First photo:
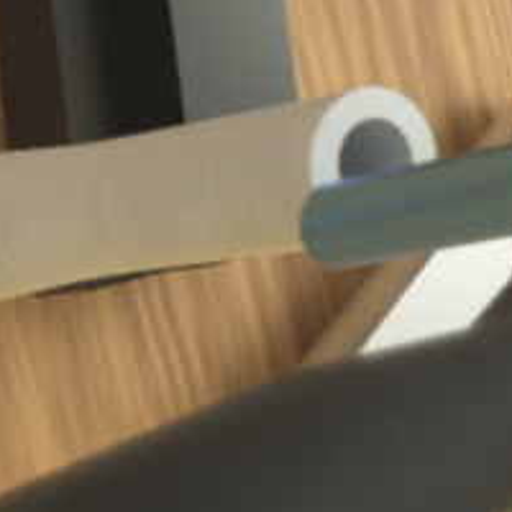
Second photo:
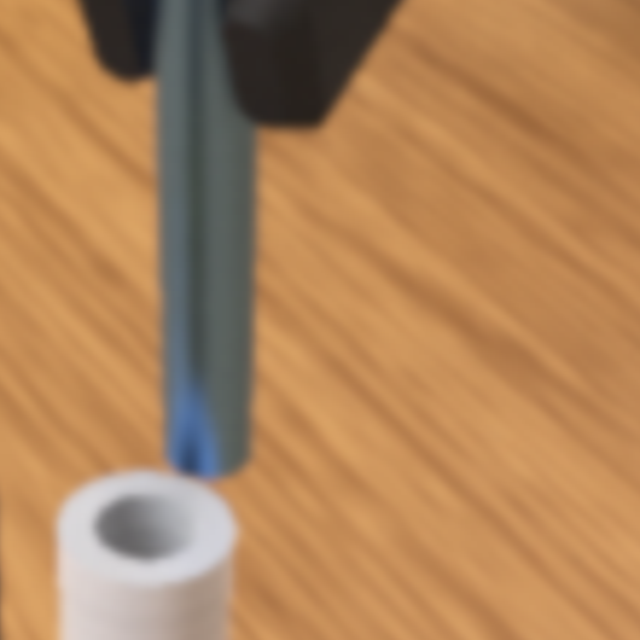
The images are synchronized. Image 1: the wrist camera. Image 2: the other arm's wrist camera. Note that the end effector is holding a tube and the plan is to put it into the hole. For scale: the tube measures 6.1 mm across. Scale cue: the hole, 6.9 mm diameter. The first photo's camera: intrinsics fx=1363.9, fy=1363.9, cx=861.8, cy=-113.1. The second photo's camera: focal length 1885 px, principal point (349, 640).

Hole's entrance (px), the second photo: (146, 526)
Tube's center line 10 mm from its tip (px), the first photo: (437, 204)
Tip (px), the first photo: (335, 225)
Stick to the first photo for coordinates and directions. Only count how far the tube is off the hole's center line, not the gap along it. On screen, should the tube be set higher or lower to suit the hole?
higher
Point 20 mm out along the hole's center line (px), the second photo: (149, 259)
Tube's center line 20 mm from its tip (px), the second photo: (207, 191)
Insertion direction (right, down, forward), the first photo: [-0.84, 0.21, 0.49]
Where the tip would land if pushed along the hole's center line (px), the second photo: (207, 473)
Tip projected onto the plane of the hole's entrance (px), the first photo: (316, 228)
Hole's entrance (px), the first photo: (376, 163)
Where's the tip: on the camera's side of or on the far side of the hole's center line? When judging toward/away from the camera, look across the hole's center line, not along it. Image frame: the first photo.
Camera's side
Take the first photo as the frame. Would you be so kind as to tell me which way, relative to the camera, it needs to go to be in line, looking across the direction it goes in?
Away from the camera
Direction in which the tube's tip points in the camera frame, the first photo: [-0.86, 0.25, 0.44]
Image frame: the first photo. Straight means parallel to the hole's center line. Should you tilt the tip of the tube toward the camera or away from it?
away
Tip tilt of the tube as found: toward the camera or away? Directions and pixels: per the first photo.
As found, the tip is tilted 3° toward the camera.
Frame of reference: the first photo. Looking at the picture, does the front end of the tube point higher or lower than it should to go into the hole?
lower
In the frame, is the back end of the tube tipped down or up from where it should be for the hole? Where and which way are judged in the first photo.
up
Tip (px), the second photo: (208, 449)
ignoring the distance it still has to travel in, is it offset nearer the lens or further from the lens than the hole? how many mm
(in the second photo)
further from the lens, 5.7 mm
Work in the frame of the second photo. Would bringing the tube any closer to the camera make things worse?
No
